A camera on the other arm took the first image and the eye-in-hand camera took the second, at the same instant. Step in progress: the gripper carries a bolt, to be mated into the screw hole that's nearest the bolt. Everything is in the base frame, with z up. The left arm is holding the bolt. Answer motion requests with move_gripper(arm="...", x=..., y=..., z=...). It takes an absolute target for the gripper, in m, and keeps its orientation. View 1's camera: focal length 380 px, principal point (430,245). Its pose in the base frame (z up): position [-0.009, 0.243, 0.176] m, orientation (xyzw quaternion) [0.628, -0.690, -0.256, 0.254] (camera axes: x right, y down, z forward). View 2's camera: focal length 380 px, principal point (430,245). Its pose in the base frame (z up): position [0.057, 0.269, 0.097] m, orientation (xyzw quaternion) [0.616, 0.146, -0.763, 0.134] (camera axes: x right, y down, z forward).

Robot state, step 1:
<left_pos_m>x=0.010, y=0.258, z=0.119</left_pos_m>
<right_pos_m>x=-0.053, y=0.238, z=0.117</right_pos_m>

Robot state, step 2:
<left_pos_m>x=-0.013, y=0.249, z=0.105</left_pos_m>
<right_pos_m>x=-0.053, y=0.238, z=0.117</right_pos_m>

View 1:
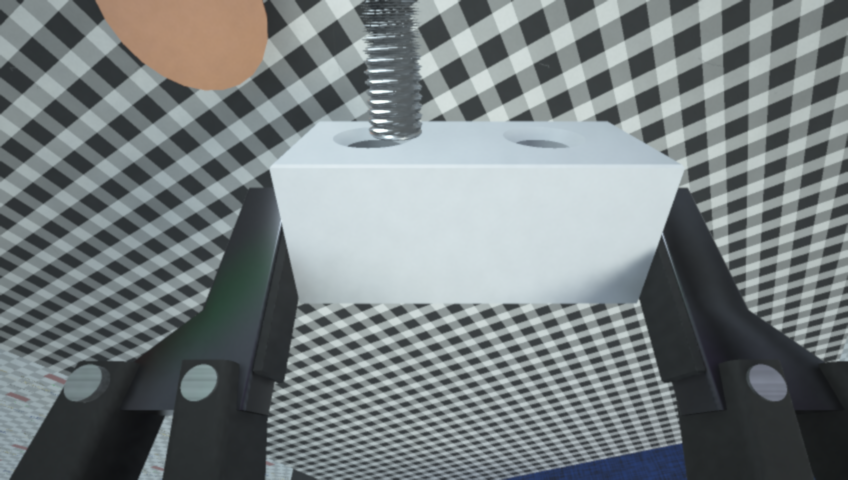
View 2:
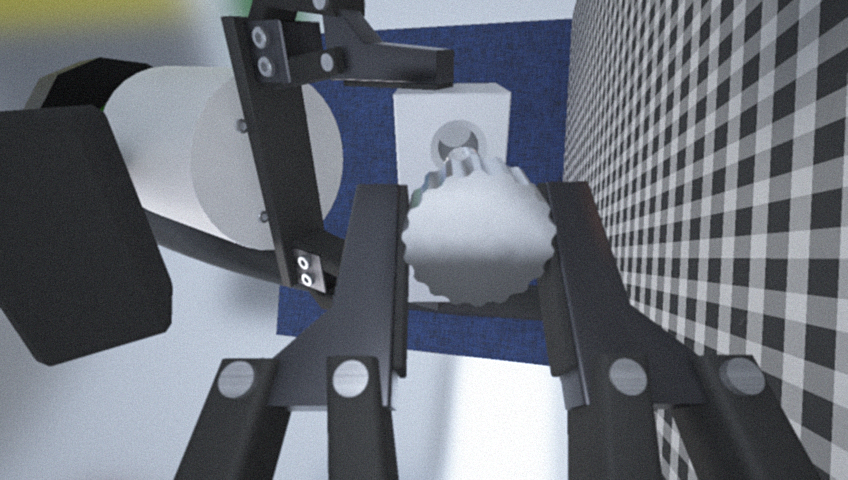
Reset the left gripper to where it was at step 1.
move_gripper(arm="left", x=0.010, y=0.258, z=0.119)
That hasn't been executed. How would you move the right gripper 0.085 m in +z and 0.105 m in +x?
move_gripper(arm="right", x=0.052, y=0.238, z=0.202)
